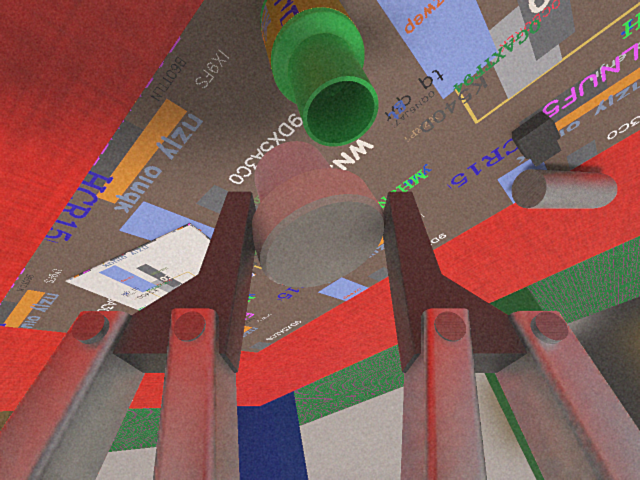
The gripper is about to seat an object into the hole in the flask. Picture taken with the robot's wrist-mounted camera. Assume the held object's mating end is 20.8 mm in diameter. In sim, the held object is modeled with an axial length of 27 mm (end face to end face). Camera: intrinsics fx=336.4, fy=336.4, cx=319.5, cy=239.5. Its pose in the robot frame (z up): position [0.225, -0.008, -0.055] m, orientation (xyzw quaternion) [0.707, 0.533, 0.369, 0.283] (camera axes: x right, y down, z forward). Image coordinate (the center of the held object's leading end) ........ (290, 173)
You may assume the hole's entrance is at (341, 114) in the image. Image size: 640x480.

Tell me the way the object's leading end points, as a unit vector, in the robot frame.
[0.04, -0.14, -0.99]
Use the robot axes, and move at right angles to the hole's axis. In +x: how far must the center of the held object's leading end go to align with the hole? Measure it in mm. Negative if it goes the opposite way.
3.4
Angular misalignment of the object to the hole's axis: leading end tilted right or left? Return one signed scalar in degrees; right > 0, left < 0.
-8
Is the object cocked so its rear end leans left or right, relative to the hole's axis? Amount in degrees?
right, 8°
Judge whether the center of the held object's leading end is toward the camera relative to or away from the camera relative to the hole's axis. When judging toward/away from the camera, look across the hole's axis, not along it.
toward
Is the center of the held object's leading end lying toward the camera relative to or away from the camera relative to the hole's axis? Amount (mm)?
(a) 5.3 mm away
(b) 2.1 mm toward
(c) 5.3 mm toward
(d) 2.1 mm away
c
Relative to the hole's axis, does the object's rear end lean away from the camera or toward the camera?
toward
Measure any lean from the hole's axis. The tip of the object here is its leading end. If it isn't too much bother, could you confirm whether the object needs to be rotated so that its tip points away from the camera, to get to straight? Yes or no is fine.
No
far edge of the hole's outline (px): (347, 140)
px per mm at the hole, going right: 3.3
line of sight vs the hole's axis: 37°
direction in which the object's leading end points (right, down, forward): [-0.35, -0.72, 0.60]
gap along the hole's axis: 22.5 mm
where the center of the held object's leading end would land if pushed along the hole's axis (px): (277, 122)
